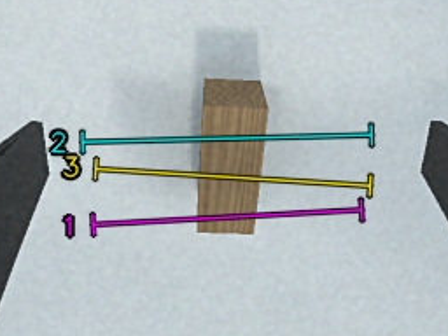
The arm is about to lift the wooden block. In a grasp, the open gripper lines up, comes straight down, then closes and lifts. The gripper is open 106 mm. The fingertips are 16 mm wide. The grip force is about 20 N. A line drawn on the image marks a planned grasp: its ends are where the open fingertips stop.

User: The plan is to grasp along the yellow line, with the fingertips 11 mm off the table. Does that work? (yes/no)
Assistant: yes
